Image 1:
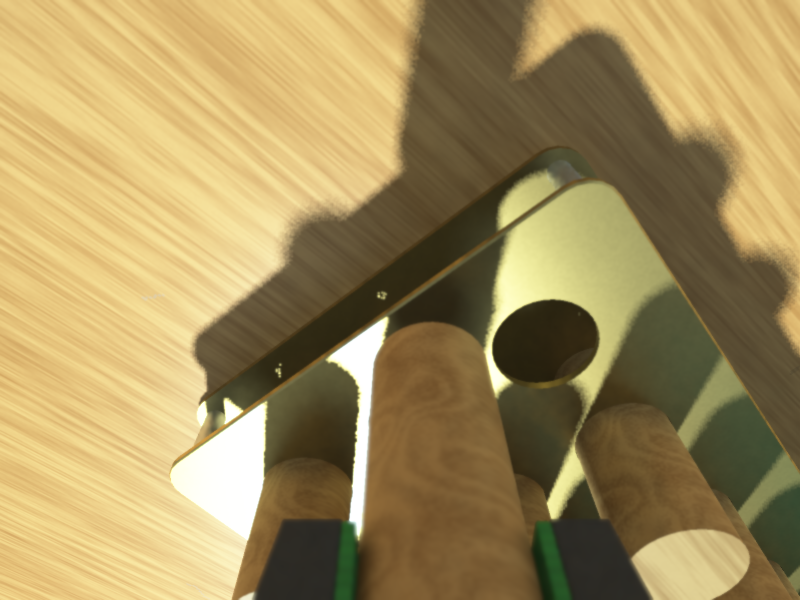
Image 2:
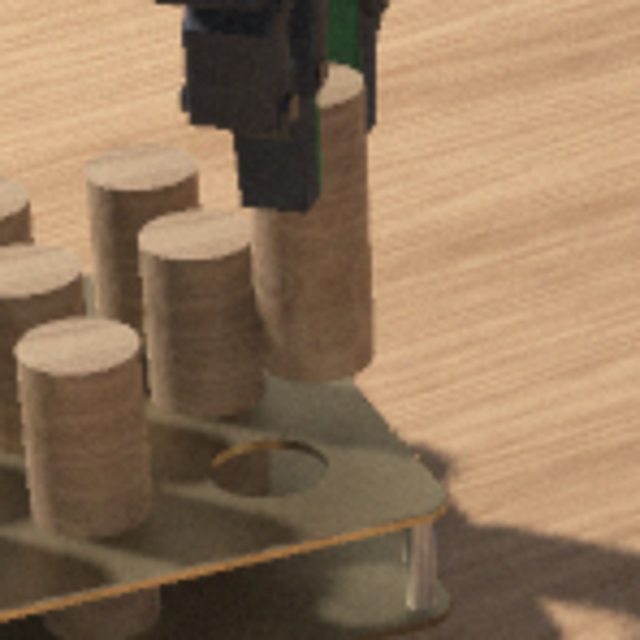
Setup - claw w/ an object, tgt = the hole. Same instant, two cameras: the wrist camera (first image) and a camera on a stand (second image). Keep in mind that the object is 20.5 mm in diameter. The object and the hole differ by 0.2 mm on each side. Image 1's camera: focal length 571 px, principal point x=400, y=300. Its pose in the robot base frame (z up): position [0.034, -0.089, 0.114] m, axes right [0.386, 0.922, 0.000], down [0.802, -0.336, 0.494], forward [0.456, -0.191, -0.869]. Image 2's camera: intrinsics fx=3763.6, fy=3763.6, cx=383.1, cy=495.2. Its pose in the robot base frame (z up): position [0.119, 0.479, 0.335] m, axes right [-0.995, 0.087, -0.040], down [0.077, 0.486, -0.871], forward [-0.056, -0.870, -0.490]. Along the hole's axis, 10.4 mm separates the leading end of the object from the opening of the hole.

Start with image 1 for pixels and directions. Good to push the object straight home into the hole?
No. Move the object 22 mm right and 7 mm farther from the camera. Then push it straight in.
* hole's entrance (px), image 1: x=545, y=345
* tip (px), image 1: x=430, y=371
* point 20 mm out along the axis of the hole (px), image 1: x=572, y=414
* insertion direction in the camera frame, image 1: [0.00, -0.49, 0.87]
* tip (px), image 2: x=316, y=355
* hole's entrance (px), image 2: x=268, y=468
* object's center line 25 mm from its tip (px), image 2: x=310, y=226
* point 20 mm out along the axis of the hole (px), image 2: x=261, y=364
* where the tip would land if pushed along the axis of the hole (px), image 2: x=319, y=408
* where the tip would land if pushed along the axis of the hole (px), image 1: x=427, y=339
